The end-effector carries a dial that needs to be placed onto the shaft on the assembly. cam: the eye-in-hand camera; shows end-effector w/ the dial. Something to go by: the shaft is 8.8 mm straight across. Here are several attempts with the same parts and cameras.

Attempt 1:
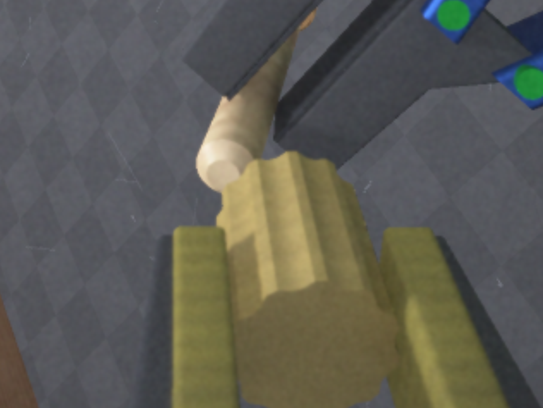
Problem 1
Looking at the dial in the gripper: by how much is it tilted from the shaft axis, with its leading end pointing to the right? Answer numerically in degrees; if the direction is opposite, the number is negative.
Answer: -15.9
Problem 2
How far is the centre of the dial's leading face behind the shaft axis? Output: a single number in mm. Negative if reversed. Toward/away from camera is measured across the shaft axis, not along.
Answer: -6
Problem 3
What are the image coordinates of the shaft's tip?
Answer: [223, 175]

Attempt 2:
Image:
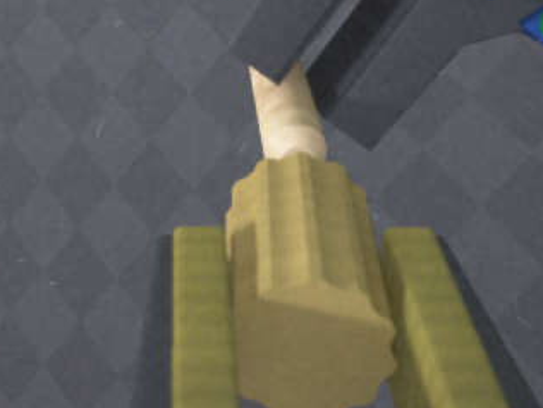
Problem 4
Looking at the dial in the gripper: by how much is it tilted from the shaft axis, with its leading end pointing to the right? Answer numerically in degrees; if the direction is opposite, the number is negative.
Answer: 4.6
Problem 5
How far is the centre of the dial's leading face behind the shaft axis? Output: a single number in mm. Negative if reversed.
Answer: -1
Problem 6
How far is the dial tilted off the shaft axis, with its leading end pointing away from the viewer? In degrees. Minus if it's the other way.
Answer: 1.9
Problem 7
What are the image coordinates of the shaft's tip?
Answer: [297, 161]

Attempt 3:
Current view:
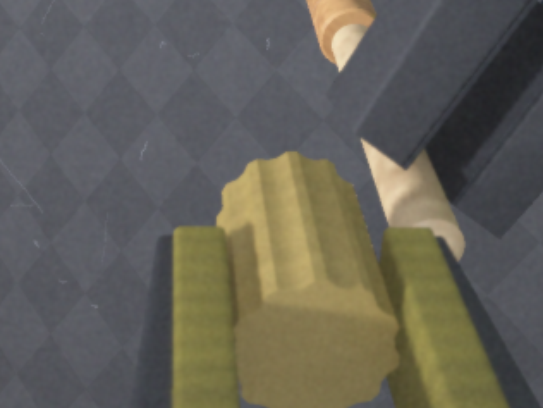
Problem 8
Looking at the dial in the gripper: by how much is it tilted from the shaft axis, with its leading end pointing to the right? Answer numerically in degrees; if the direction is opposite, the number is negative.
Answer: -1.6
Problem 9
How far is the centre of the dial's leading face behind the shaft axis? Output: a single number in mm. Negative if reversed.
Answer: -13
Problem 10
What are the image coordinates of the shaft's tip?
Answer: [435, 258]

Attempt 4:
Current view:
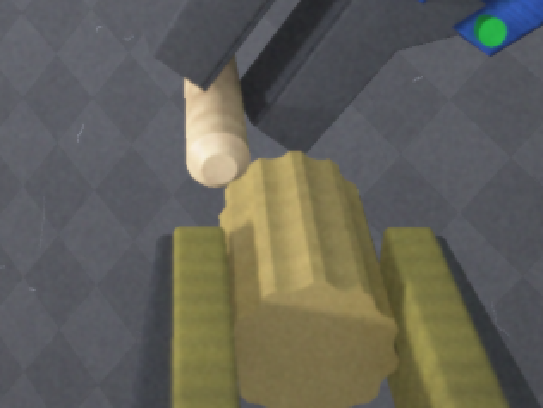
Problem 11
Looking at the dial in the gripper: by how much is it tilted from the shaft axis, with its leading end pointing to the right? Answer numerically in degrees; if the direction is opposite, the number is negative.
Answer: 1.6
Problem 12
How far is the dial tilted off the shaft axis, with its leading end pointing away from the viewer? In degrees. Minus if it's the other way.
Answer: -0.2
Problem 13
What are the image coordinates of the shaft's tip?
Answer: [219, 169]

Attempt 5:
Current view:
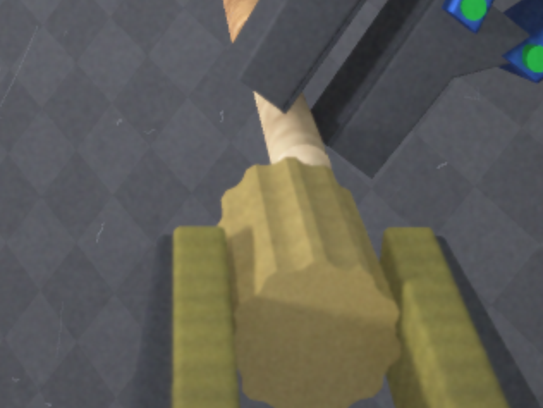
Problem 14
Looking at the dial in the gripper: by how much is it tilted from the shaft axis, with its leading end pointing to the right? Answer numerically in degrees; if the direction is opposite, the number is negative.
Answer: 0.1
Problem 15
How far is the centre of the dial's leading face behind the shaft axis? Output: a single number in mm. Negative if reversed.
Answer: -6
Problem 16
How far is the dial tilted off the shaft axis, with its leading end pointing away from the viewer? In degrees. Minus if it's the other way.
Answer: -0.3
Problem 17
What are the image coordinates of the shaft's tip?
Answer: [305, 178]

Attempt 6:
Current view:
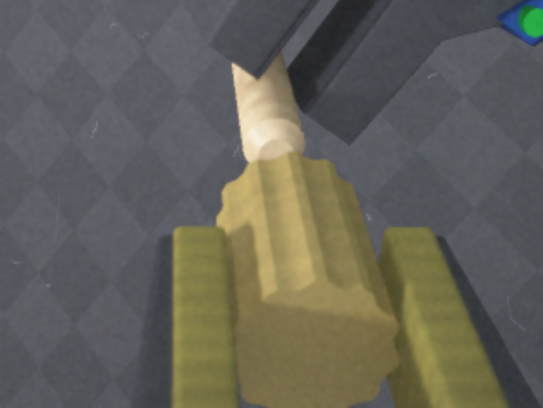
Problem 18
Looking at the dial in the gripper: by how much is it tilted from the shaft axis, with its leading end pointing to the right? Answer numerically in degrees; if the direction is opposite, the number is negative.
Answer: 0.0
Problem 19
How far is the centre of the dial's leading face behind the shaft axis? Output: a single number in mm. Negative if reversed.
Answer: 0
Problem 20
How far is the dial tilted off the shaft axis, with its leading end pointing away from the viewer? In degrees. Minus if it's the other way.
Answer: 0.0
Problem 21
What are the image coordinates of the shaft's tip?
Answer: [275, 154]

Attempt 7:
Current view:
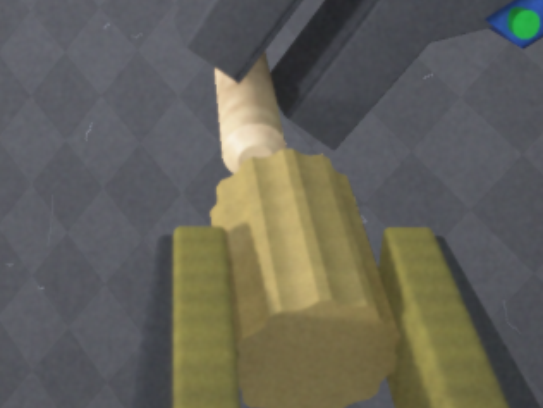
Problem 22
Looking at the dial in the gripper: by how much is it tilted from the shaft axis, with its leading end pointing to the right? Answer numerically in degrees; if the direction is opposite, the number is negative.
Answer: -1.6
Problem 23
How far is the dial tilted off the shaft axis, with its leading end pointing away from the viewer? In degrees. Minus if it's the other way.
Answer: -7.7
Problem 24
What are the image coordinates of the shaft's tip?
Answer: [255, 160]

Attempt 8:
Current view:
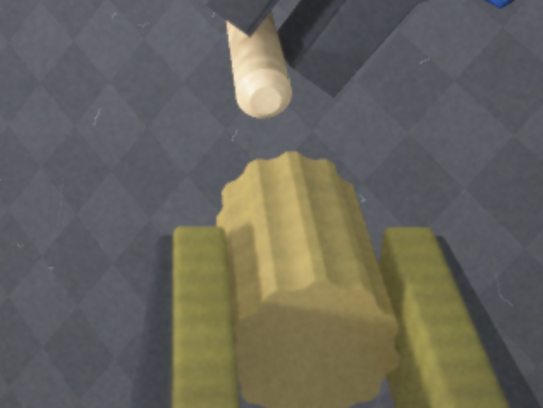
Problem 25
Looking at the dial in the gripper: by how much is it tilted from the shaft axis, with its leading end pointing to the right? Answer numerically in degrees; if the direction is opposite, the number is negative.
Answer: 0.0
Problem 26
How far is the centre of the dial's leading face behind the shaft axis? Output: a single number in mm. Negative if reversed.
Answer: 0
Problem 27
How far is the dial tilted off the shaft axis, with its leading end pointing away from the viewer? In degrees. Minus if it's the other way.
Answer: 0.0
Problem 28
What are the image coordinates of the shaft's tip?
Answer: [265, 100]
